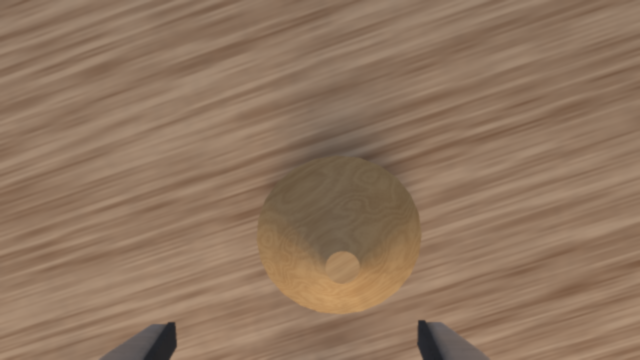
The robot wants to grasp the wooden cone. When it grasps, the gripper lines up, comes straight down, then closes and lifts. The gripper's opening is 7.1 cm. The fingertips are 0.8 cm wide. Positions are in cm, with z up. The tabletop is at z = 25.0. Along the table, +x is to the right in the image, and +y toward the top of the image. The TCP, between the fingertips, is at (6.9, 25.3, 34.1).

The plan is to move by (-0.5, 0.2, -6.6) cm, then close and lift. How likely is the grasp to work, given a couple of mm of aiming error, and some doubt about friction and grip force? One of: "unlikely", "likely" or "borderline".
unlikely
